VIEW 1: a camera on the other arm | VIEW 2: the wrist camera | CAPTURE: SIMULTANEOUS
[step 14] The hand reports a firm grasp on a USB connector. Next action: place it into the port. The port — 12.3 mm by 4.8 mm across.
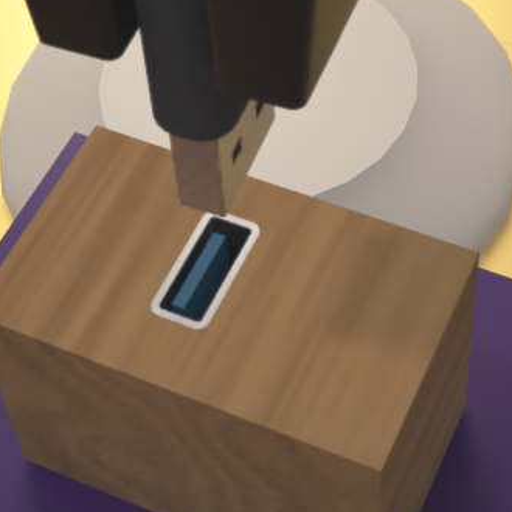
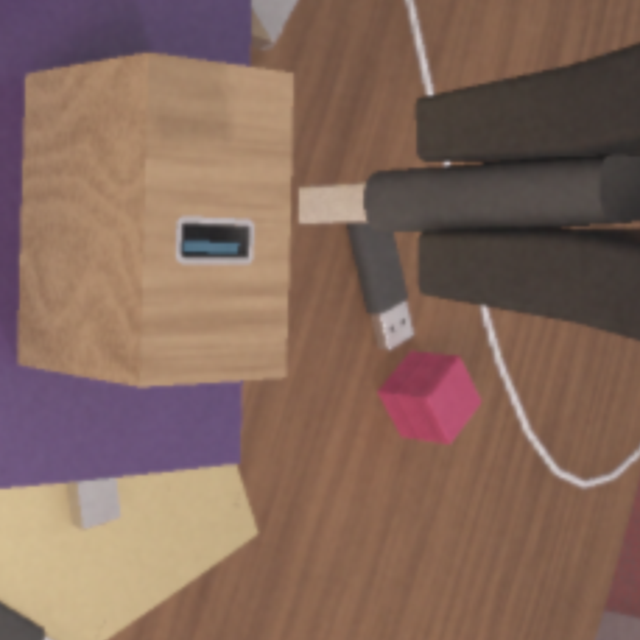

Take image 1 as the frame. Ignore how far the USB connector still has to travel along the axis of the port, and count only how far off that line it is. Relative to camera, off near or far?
Near
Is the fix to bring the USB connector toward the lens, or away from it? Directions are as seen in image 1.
Away from the lens, 3.6 mm.
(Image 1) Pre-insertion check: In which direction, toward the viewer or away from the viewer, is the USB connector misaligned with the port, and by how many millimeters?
Toward the viewer, 3.6 mm
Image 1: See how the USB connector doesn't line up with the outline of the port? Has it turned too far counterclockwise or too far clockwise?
counterclockwise
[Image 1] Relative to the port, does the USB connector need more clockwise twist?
Yes.
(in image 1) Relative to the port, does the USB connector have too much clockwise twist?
No.
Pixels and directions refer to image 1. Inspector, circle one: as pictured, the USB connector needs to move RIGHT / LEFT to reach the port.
Left
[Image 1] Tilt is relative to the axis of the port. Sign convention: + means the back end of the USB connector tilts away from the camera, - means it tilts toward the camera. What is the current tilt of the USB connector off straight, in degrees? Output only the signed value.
-2
